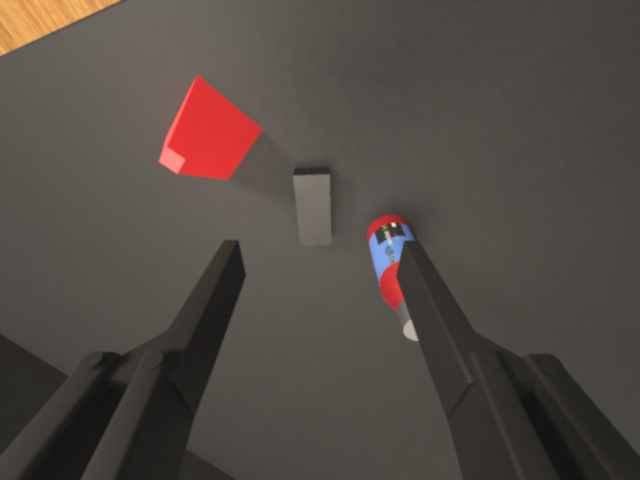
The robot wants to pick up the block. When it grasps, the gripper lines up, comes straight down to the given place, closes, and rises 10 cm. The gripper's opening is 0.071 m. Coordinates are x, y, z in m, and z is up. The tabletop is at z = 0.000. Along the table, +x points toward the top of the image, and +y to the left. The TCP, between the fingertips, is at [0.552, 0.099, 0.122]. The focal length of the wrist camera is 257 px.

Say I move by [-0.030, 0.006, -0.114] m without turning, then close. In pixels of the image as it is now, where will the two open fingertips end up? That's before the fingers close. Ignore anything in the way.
[274, 204] and [354, 204]

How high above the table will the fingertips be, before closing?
0.008 m

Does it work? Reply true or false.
true
